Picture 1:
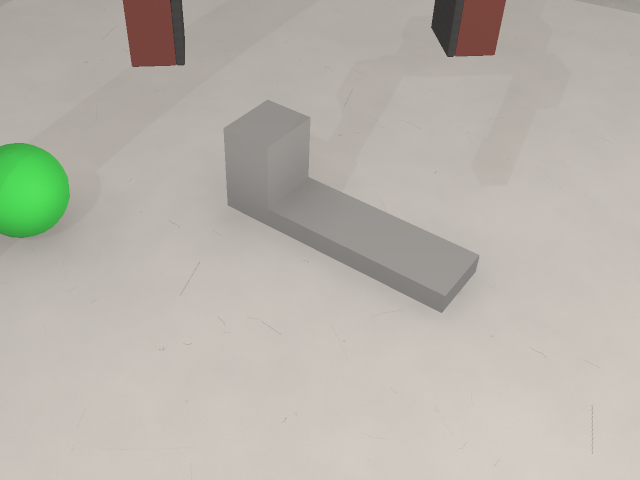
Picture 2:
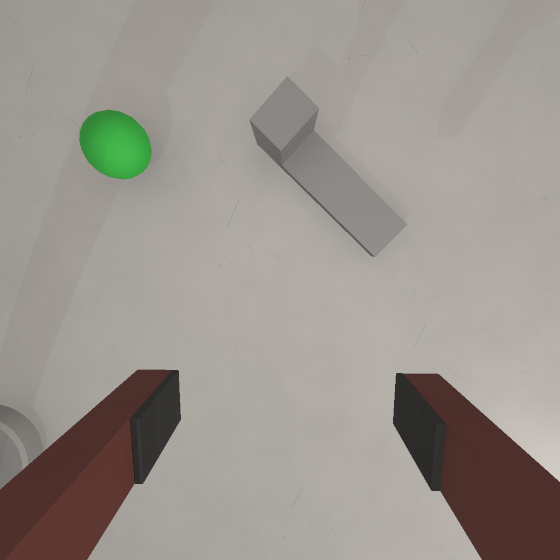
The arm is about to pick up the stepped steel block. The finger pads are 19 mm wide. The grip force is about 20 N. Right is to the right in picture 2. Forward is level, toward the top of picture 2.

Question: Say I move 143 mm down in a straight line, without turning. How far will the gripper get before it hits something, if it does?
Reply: All the way
